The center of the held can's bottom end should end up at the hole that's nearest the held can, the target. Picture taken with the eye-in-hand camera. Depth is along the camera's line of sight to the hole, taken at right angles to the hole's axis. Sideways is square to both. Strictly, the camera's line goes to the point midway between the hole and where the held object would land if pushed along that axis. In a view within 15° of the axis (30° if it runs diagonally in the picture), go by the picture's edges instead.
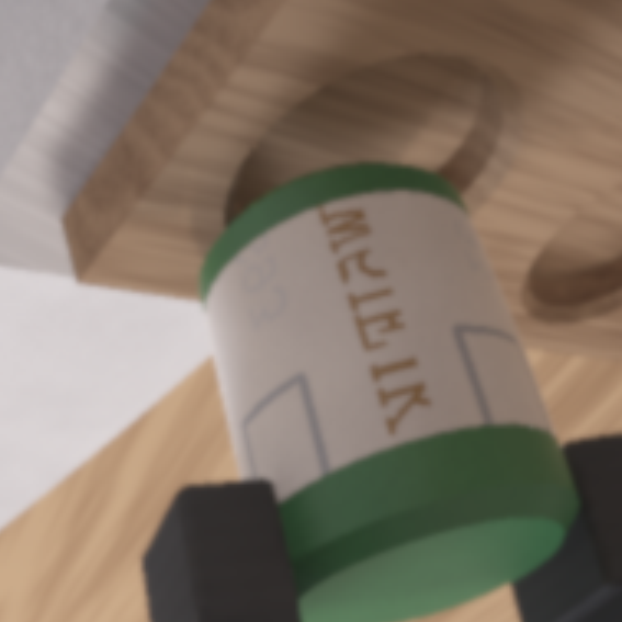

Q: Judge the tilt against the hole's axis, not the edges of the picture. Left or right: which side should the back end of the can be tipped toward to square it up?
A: Right

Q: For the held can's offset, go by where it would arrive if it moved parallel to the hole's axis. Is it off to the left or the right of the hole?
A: left

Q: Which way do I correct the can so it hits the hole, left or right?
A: right

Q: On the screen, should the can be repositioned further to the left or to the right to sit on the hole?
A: It should be repositioned further to the right.
